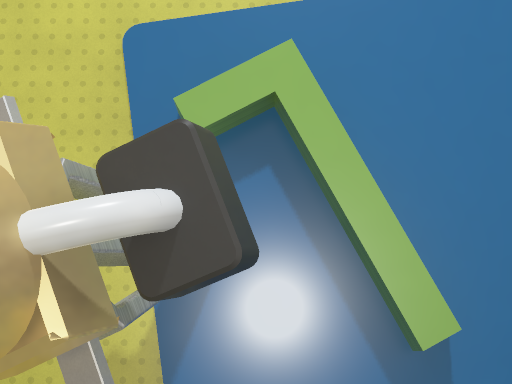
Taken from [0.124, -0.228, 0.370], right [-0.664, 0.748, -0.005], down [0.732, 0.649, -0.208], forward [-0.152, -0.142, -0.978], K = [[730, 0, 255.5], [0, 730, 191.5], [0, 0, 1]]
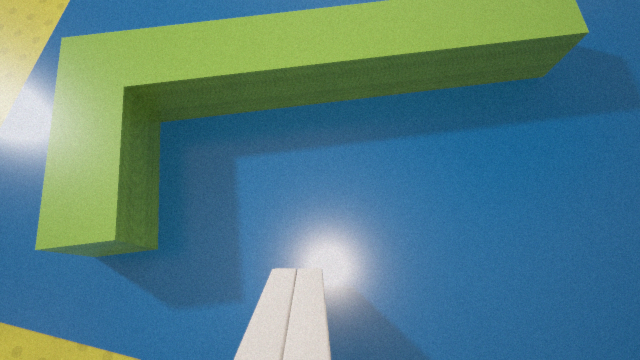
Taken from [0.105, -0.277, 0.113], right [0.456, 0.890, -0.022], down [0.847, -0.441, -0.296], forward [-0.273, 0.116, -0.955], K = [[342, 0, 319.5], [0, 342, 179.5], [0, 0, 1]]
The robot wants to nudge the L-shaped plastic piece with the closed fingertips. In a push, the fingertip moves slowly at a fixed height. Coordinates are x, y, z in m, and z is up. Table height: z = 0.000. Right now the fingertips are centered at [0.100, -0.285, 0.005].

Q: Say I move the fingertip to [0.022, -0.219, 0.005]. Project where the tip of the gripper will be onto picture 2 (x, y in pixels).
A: [362, 16]

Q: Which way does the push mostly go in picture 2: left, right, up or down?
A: up

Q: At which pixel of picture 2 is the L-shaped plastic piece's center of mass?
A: [278, 82]

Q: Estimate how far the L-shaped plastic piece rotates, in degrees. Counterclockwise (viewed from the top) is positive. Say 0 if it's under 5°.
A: 23
